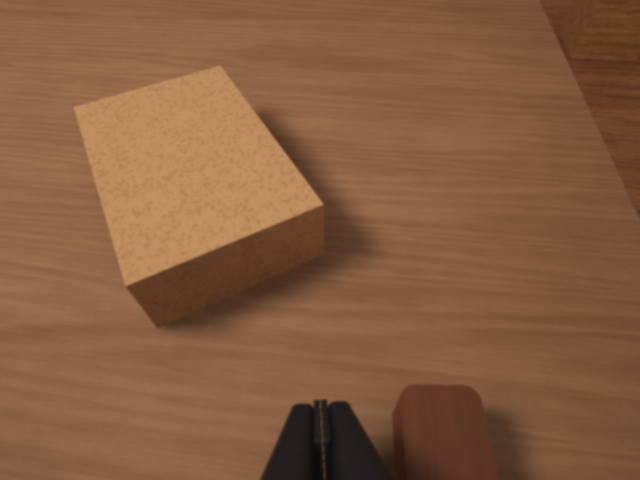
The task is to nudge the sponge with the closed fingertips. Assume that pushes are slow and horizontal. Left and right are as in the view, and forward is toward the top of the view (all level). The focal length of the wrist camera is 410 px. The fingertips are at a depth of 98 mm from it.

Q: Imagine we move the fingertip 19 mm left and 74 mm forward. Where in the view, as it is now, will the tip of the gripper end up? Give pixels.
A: (268, 202)

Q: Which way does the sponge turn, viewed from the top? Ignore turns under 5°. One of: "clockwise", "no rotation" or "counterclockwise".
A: counterclockwise

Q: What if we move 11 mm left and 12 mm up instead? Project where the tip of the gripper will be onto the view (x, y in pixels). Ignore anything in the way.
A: (269, 414)

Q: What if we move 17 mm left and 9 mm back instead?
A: (245, 470)
